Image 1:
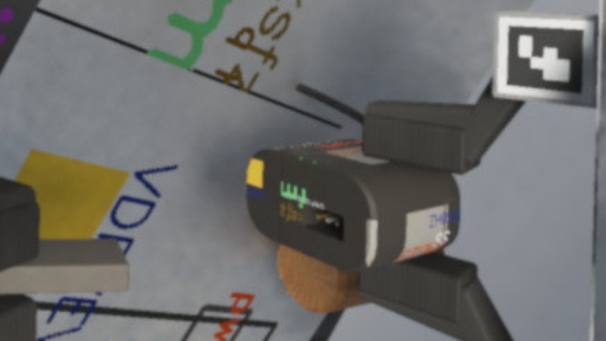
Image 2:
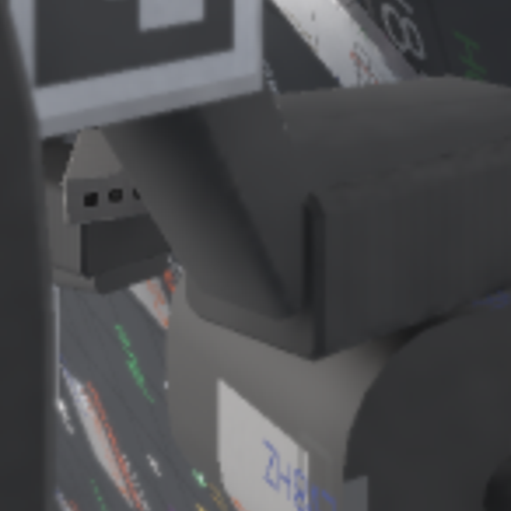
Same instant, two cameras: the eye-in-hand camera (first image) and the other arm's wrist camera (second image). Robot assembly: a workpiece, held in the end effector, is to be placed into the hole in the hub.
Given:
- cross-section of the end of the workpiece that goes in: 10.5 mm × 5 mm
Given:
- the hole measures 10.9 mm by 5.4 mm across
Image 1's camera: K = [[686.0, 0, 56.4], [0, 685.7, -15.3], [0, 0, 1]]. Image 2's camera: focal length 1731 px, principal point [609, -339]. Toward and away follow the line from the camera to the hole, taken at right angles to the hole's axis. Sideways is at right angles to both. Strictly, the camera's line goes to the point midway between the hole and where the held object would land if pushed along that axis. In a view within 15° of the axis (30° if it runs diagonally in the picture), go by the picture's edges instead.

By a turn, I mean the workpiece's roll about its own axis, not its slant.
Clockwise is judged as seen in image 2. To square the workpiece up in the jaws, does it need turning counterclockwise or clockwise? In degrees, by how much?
clockwise, 5 degrees
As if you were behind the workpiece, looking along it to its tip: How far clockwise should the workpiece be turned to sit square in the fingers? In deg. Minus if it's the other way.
-5
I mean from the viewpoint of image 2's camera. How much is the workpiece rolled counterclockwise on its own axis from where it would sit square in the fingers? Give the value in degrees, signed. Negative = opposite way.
+5
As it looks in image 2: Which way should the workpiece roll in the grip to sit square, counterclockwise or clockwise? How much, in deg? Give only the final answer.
clockwise, 5 degrees
